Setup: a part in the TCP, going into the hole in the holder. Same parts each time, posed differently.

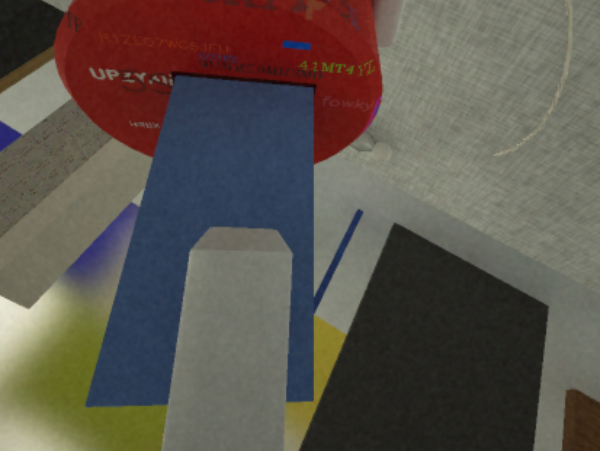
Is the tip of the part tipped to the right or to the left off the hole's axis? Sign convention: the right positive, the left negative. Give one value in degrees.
0

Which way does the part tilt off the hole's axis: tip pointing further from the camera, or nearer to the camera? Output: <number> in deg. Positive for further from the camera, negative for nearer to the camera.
0

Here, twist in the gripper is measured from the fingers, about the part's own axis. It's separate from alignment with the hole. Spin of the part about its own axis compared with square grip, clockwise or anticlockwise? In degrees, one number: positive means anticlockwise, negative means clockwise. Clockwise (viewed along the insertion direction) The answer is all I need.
+6
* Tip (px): x=246, y=119
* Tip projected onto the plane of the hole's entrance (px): x=246, y=118

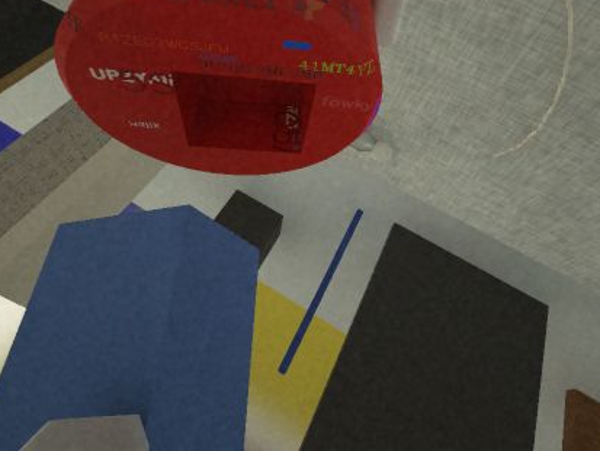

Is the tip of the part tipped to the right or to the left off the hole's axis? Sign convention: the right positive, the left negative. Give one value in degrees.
0

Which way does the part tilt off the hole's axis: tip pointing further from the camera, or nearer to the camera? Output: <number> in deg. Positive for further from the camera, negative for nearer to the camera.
0
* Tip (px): x=169, y=237
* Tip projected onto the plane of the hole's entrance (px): x=192, y=132

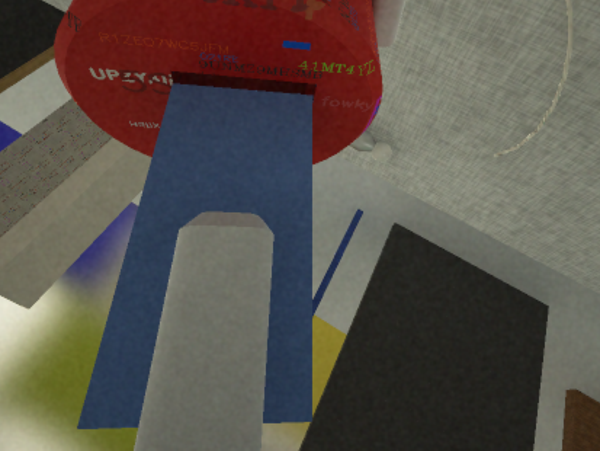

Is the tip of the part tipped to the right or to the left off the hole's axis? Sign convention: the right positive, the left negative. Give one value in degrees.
0

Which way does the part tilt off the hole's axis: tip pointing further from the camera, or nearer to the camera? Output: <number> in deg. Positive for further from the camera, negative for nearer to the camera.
0

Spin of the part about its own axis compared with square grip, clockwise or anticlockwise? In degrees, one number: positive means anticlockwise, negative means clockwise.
0
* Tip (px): x=244, y=126
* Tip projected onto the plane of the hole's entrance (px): x=245, y=118

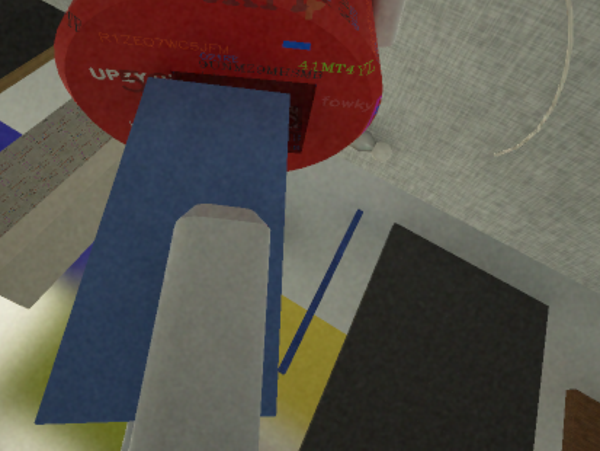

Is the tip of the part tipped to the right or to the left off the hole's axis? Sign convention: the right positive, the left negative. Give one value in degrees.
0

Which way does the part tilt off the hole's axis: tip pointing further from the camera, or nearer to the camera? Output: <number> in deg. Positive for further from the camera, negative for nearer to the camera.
0

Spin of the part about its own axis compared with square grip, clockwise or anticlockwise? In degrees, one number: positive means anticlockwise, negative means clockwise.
+10
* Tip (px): x=221, y=123
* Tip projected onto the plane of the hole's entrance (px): x=222, y=117

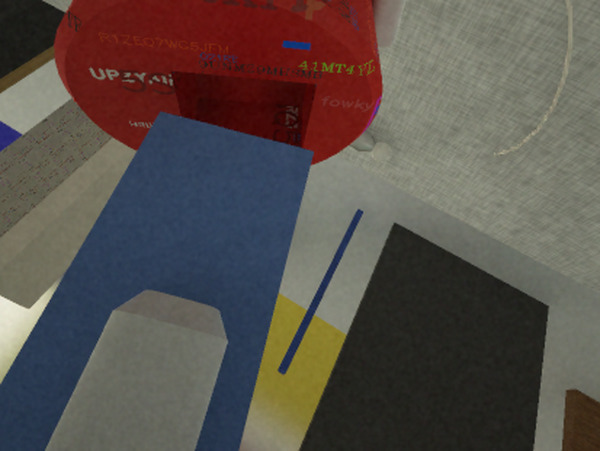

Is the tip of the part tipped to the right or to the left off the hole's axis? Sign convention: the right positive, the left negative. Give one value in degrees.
+12

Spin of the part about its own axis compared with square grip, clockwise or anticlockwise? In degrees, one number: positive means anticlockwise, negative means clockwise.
+6
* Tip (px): x=238, y=168
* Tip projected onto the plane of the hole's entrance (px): x=246, y=109

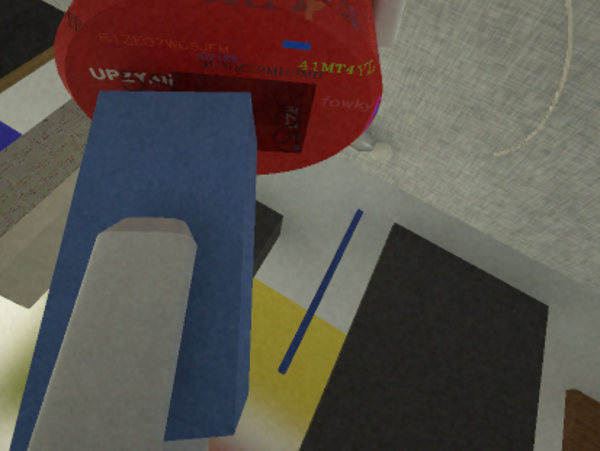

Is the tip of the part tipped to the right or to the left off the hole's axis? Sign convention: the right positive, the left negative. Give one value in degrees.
-4

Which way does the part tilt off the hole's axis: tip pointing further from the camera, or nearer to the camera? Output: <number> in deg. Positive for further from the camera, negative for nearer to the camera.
-8

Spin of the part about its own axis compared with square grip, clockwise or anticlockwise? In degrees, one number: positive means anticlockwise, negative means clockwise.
0
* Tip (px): x=191, y=122
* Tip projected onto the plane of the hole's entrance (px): x=193, y=111

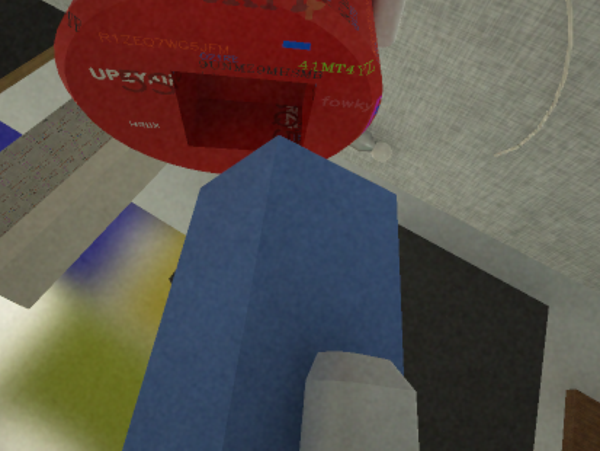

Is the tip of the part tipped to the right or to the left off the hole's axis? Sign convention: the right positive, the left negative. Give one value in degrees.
+6

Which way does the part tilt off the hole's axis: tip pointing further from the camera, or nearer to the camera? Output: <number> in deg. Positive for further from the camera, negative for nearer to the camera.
+1
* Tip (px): x=295, y=190
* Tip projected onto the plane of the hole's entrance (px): x=298, y=109
